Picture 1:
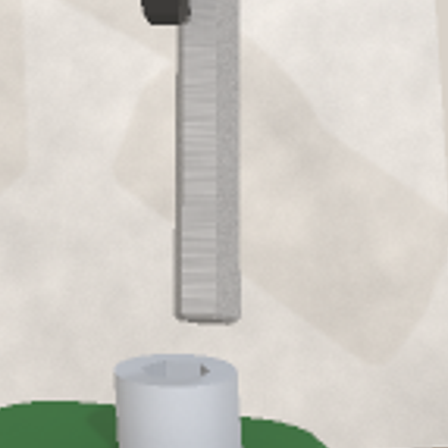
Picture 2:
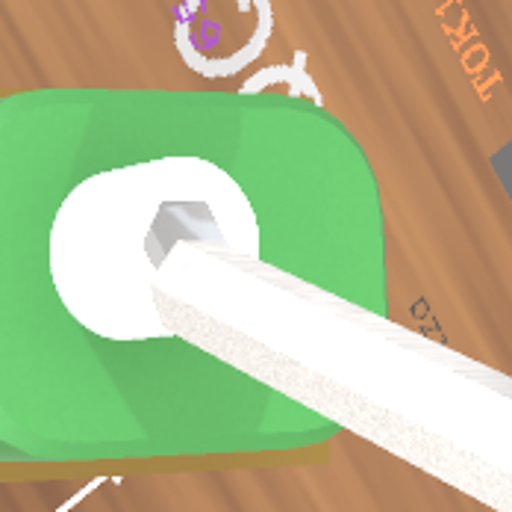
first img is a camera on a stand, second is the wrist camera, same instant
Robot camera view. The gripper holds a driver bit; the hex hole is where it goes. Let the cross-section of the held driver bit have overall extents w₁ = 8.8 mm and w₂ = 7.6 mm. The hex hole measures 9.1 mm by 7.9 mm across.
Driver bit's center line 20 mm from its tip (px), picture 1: x=207, y=168
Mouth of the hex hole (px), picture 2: x=185, y=244
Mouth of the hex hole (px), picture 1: x=175, y=369
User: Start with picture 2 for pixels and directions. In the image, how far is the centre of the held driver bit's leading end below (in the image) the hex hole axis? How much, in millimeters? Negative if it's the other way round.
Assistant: 3.2
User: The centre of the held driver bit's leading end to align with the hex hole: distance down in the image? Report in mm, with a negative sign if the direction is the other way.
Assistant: -3.2
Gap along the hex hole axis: 5.6 mm
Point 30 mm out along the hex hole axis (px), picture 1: x=160, y=137
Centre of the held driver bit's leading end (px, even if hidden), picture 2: x=188, y=282
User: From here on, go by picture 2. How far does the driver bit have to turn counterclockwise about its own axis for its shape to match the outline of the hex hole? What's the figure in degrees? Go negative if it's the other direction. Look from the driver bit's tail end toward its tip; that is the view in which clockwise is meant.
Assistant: 2
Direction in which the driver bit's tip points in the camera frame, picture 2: [-0.43, -0.32, 0.85]
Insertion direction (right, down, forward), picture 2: [-0.42, 0.03, 0.91]
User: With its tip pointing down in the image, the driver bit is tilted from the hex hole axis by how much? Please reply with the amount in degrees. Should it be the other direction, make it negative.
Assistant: -20
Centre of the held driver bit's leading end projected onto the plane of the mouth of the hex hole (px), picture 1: x=209, y=364
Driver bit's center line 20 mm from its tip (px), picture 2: x=328, y=353
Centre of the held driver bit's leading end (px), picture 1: x=206, y=321
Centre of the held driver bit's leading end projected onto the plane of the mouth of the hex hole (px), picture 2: x=153, y=287
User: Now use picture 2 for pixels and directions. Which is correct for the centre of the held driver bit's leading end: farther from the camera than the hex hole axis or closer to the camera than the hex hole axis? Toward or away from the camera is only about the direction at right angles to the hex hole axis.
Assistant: Closer
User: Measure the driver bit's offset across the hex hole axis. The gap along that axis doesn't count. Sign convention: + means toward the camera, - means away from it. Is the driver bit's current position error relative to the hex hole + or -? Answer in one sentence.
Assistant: The error is +.
